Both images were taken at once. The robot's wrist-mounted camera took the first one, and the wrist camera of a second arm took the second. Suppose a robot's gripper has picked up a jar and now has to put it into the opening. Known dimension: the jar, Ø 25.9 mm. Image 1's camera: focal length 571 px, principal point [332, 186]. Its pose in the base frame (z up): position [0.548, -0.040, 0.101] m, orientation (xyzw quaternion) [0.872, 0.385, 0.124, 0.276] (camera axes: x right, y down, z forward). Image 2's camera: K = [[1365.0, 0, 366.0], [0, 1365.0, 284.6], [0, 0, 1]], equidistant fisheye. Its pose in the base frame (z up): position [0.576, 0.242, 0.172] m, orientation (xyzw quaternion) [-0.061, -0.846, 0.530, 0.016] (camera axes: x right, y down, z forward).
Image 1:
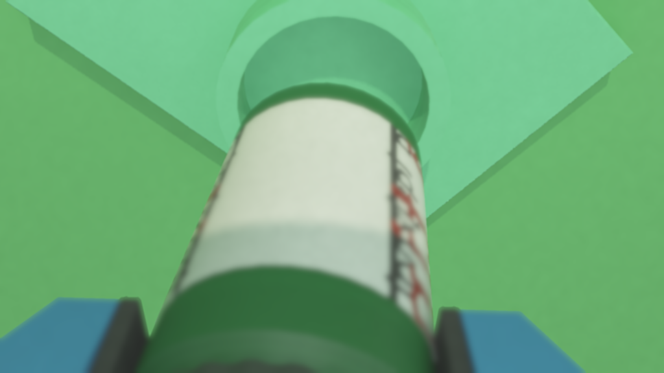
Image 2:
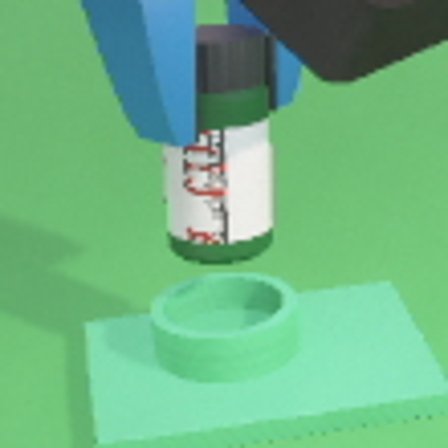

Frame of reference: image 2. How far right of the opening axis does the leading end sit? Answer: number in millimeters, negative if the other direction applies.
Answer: 1

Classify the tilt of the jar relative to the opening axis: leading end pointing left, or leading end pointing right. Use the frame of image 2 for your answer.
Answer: left

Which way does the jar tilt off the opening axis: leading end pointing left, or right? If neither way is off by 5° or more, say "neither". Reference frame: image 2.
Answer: neither

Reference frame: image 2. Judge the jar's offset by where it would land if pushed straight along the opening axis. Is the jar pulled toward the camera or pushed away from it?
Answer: pushed

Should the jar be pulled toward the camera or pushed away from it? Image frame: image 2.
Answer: pulled

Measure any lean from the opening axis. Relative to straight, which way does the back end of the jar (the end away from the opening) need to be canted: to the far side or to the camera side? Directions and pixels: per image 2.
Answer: Camera side

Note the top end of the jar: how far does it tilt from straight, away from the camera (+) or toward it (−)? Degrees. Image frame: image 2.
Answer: 4.6°
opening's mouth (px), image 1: [333, 110]
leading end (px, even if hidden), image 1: [327, 160]
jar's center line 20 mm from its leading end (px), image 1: [310, 259]
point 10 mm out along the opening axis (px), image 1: [333, 142]
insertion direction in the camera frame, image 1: [0.00, -0.58, 0.82]
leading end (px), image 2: [220, 249]
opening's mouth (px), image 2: [223, 303]
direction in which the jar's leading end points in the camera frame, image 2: [0.00, 0.93, 0.36]
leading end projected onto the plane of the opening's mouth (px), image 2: [225, 302]
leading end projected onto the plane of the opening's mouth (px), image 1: [327, 111]
